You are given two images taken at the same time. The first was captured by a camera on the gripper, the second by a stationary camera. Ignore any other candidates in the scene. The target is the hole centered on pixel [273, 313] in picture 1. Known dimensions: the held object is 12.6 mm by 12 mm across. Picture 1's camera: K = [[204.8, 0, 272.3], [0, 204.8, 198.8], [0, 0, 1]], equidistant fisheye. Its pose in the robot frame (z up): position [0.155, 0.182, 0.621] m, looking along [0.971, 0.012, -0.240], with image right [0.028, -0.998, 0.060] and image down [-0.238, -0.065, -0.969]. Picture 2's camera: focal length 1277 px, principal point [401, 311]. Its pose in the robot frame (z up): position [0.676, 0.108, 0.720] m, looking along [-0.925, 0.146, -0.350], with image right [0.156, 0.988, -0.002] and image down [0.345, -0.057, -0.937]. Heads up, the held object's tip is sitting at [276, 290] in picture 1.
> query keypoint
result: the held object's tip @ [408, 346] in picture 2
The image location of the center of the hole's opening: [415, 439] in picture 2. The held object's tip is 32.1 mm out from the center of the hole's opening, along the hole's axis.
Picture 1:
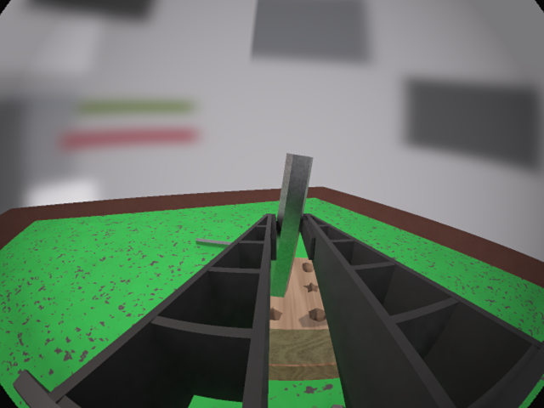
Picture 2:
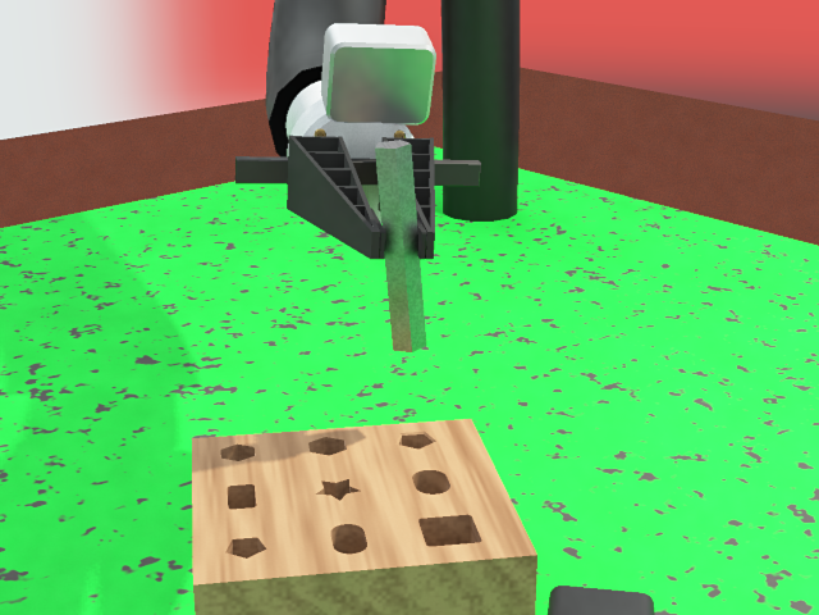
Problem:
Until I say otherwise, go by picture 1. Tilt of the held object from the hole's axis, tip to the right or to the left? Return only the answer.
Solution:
left
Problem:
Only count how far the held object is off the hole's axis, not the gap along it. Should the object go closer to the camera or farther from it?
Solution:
Farther
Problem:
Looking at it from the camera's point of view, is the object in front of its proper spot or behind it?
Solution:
front
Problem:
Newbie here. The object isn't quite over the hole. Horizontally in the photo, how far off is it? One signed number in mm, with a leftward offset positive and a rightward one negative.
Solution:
-1 mm
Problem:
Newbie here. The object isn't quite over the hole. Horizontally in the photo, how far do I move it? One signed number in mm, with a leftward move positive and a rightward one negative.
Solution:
+1 mm
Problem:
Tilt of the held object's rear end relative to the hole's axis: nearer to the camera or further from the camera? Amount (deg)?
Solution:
0 degrees
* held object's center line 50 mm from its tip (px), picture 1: [292, 208]
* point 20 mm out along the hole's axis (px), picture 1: [275, 293]
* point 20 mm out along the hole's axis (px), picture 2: [415, 389]
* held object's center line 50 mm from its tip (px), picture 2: [397, 214]
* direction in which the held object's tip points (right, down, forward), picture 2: [0.08, 0.93, 0.35]
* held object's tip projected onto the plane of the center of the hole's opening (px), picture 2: [408, 425]
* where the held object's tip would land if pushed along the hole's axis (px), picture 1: [273, 326]
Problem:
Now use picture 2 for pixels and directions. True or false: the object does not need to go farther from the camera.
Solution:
True
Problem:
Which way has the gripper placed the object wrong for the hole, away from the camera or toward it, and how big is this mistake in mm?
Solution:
Away from the camera, 12 mm.
